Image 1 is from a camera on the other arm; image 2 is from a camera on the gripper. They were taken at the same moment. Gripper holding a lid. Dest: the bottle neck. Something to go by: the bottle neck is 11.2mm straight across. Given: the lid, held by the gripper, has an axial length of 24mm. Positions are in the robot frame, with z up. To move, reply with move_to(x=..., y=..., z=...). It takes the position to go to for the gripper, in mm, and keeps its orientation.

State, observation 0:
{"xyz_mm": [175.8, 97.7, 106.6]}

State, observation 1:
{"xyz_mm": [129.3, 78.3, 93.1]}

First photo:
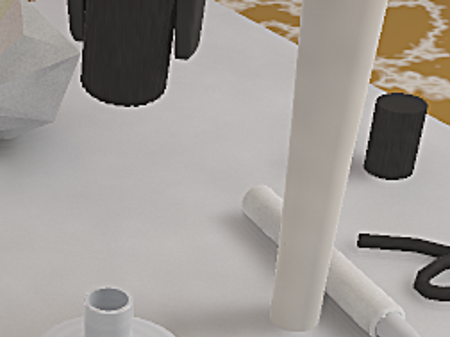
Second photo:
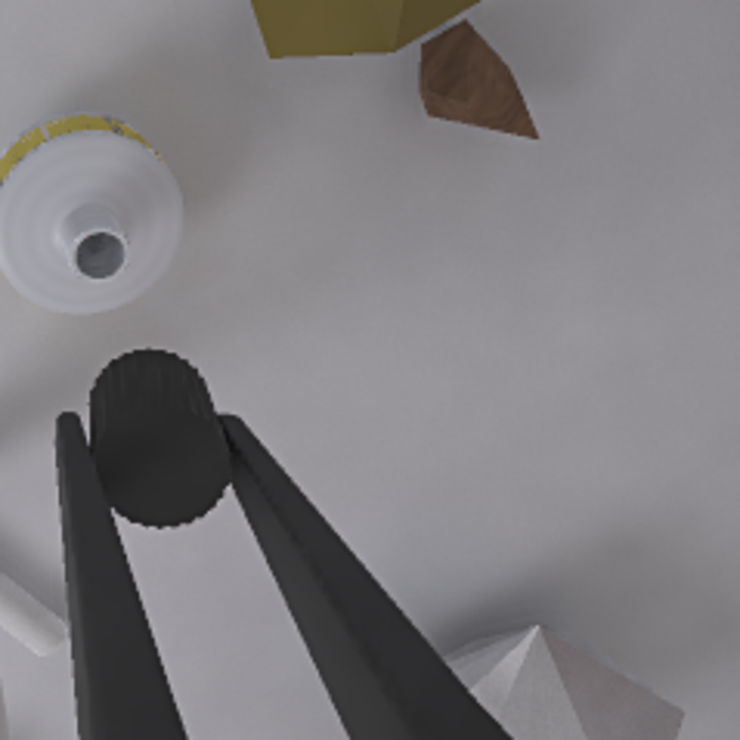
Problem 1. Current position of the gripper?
[129.3, 78.3, 93.1]
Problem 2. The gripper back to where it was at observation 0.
move_to(x=175.8, y=97.7, z=106.6)
